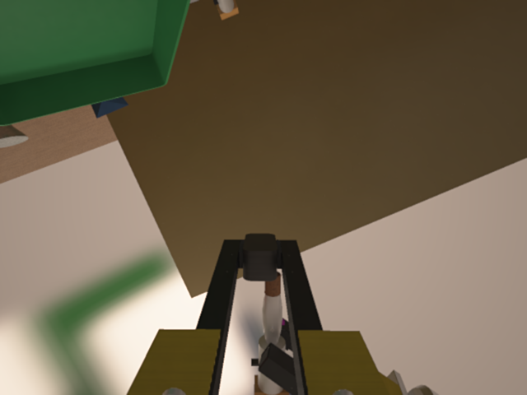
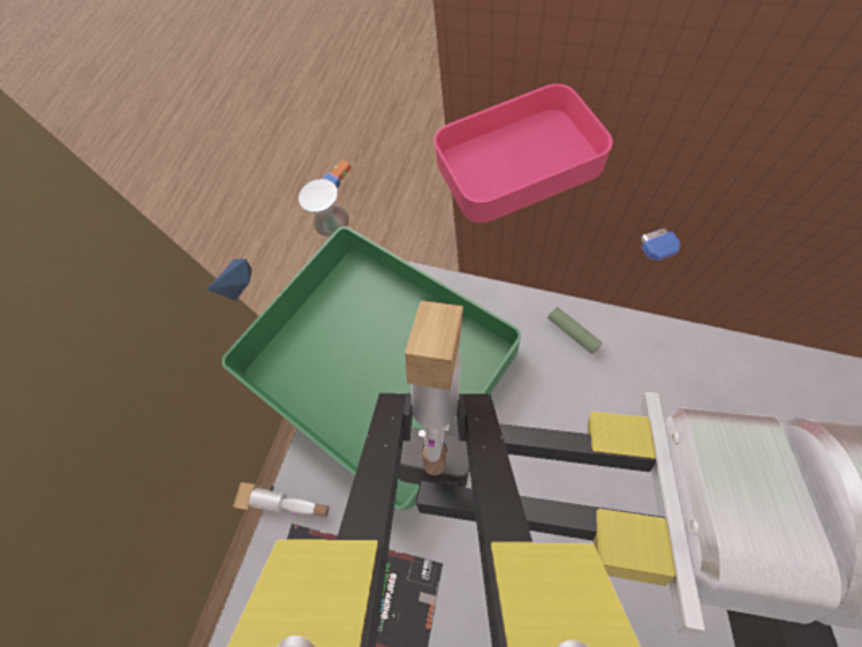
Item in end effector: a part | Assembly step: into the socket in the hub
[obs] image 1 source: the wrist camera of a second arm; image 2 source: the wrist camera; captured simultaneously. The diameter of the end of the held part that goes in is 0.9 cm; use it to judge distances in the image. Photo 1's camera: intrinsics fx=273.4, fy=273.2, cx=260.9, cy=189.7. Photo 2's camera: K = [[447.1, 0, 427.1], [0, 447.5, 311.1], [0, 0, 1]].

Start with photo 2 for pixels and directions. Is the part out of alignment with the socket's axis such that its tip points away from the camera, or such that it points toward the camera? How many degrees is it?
0°

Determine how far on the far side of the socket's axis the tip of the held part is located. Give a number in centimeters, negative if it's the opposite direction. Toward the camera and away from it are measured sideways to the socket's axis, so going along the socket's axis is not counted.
-0.7

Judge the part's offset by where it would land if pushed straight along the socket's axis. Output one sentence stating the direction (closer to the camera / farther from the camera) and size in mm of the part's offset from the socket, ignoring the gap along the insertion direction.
The part is 7 mm closer to the camera.

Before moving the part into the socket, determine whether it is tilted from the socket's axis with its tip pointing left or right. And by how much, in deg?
1° right
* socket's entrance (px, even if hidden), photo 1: (259, 269)
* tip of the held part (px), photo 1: (272, 273)
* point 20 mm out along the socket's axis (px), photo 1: (259, 303)
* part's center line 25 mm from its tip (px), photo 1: (272, 315)
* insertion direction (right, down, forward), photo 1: [0.01, -0.99, -0.12]
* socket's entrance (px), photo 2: (434, 450)
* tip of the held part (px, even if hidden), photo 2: (434, 464)
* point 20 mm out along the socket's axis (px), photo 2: (435, 425)
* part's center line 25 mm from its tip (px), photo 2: (434, 433)
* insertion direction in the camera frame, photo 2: [-0.01, 0.70, 0.71]
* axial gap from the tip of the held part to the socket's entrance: 0.2 cm
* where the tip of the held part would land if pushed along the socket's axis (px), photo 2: (434, 467)
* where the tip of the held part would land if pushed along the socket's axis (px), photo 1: (272, 270)
